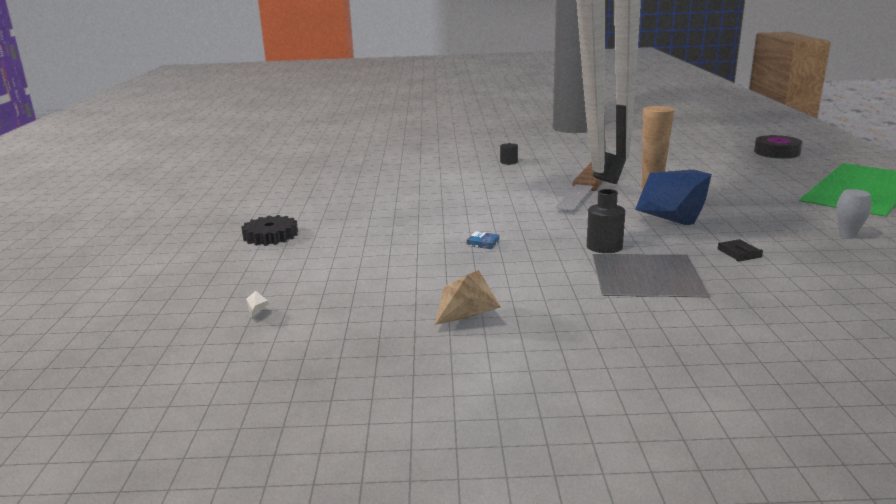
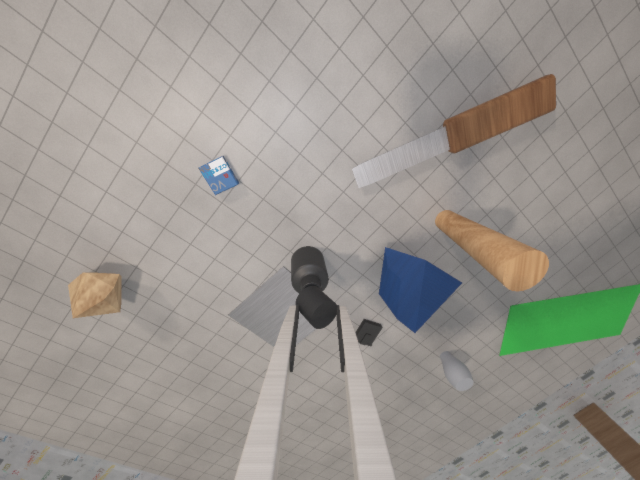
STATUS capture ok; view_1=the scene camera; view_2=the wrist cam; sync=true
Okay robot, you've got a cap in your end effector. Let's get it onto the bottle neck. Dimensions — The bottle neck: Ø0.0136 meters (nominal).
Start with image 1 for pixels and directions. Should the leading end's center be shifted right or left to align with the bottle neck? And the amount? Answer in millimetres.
right, 2.8 mm

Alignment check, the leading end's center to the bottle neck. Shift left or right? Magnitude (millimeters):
right, 2.8 mm

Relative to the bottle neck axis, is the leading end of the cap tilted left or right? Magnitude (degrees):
left, 17°

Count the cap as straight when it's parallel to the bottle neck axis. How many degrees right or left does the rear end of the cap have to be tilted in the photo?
17° left.

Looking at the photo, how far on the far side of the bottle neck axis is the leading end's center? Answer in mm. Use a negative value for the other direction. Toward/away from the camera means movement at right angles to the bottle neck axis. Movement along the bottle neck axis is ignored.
-1.5

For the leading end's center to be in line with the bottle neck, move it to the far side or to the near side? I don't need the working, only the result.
far side

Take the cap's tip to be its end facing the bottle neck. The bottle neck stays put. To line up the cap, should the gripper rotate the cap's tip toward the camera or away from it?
Rotate the tip 23° away from the camera.
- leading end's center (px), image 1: x=604, y=180
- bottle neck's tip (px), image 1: x=607, y=191
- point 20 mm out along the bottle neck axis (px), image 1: x=609, y=164
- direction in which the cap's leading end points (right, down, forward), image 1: [-0.34, 0.94, 0.08]
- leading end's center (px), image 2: x=308, y=298
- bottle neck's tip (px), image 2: x=311, y=291
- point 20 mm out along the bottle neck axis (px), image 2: x=314, y=312
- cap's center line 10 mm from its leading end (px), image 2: x=317, y=307
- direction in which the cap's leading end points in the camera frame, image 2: [-0.56, -0.36, 0.75]
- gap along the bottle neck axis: 8.9 mm
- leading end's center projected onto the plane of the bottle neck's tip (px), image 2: x=307, y=290
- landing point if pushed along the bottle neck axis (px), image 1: x=603, y=192

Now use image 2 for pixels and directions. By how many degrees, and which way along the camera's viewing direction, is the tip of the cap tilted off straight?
4° toward the camera

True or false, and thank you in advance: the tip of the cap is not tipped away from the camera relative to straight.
True
